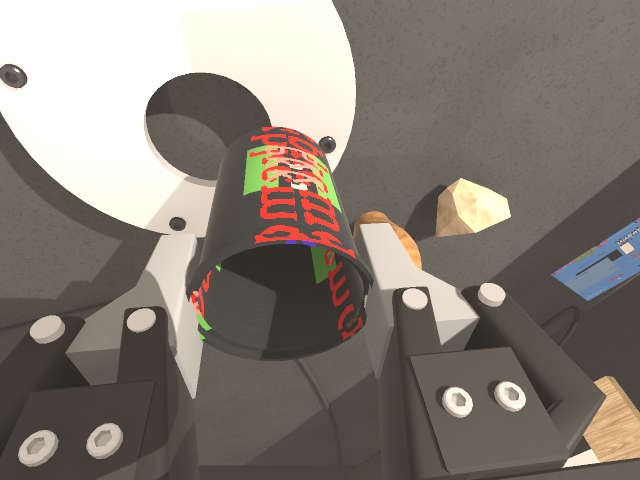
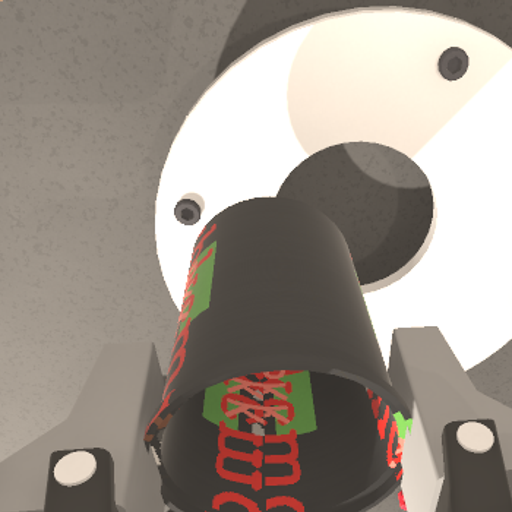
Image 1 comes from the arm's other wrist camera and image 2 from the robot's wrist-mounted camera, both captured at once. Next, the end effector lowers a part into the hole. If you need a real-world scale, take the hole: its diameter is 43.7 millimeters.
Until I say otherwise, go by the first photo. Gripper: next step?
Move the part 21.5 mm to the left. Then slide it straight in.
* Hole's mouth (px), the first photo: (210, 136)
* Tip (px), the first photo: (275, 178)
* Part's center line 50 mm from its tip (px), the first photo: (283, 302)
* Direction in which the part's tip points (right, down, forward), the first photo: [-0.12, -0.67, 0.74]
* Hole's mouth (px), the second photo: (354, 225)
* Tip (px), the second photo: (272, 269)
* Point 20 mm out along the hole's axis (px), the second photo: (364, 266)
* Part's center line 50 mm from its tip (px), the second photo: (282, 451)
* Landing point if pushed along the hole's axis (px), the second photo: (271, 218)
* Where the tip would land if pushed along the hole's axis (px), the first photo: (271, 140)

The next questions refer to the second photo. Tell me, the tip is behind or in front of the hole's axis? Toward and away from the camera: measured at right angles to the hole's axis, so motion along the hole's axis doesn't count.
In front

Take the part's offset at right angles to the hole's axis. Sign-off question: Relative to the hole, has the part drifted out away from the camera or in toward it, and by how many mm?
In toward the camera, 5.1 mm

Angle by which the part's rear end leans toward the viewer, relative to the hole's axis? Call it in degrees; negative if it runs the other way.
-1.8

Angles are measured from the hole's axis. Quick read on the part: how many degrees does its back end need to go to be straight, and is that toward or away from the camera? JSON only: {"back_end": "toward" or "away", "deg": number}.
{"back_end": "toward", "deg": 1.8}

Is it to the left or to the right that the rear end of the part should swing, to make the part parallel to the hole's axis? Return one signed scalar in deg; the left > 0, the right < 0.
1.3

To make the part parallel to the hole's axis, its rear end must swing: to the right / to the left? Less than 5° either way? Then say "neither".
neither
